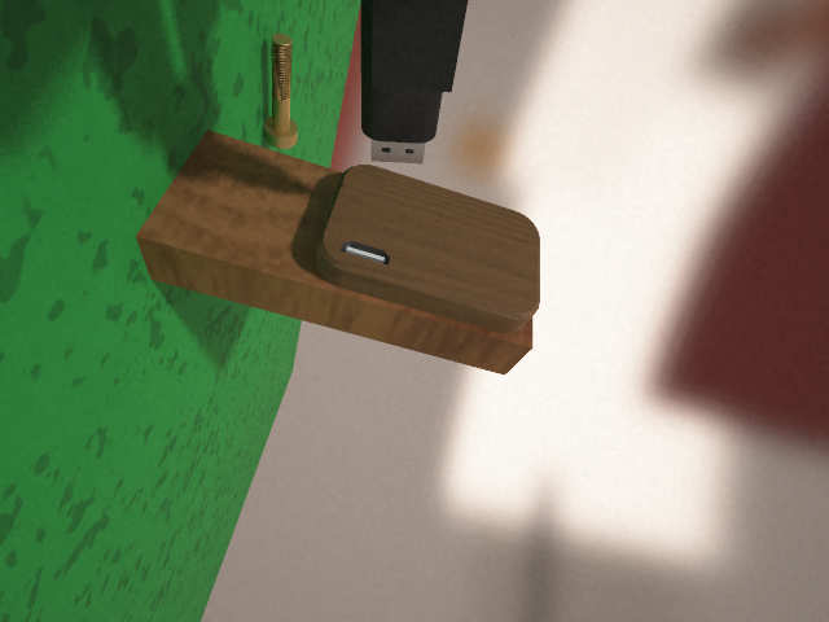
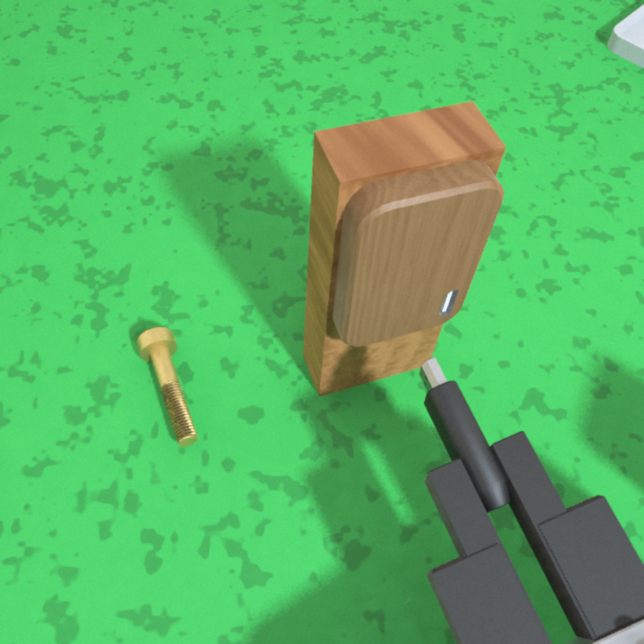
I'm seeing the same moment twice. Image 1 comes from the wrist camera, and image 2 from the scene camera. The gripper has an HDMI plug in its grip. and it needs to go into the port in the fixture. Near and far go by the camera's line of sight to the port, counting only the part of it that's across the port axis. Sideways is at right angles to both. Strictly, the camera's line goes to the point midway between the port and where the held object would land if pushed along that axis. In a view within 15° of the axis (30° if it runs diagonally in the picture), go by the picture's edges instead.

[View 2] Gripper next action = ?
Tilt the HDMI plug's rear end 10° toward the camera, pivoting on its tip. Twist it 11° clockwise, as seen from its rear end. Shift the HDMI plug 15.7 mm right and 8.4 mm away from the camera. Then guide it straight in.
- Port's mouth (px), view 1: (366, 251)
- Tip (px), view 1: (396, 157)
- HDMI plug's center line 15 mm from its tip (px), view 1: (400, 109)
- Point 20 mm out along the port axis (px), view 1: (379, 202)
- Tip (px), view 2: (426, 366)
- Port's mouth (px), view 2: (448, 303)
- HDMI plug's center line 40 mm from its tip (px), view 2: (486, 485)
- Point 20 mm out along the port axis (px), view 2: (474, 351)
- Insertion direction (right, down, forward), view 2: [-0.33, -0.79, 0.52]
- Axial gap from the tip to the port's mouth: 20.7 mm
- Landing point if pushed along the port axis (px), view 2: (400, 314)
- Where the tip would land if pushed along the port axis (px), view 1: (381, 210)

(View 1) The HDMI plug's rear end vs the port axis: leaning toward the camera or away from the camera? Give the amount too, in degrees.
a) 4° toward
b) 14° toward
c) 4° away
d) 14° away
a

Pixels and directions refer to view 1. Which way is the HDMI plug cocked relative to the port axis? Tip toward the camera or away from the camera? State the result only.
Away
